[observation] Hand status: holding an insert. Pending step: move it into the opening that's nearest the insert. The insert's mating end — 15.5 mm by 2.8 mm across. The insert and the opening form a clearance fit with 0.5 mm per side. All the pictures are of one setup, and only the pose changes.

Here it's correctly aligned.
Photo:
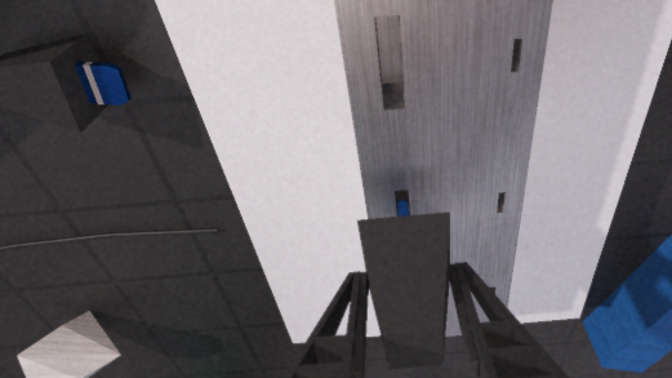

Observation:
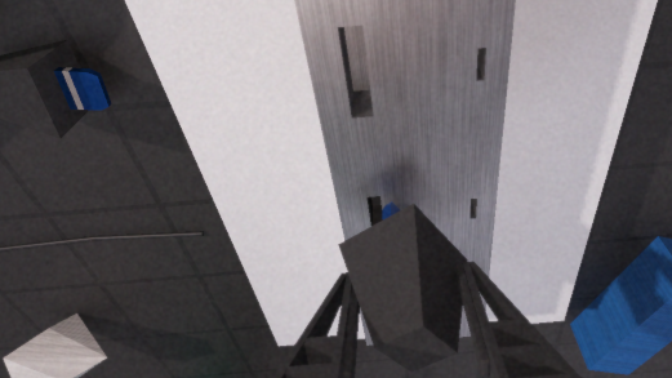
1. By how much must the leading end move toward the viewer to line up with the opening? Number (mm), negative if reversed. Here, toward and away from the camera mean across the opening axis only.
-2.1

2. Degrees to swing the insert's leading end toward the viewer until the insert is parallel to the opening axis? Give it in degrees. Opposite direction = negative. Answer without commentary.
-0.3

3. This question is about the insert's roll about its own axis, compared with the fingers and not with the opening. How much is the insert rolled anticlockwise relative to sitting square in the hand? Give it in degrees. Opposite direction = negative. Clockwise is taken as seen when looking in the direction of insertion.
30.3

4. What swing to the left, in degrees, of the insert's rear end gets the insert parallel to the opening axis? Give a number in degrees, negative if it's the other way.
1.8

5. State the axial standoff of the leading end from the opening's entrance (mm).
1.9 mm
